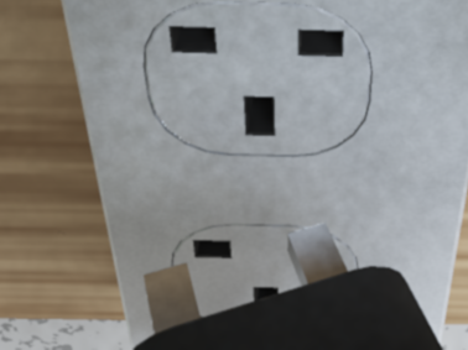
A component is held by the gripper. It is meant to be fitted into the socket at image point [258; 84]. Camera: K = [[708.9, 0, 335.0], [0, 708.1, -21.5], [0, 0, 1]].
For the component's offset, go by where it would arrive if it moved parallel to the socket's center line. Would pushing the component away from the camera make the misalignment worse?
Yes
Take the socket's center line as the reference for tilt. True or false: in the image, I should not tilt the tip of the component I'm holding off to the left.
True
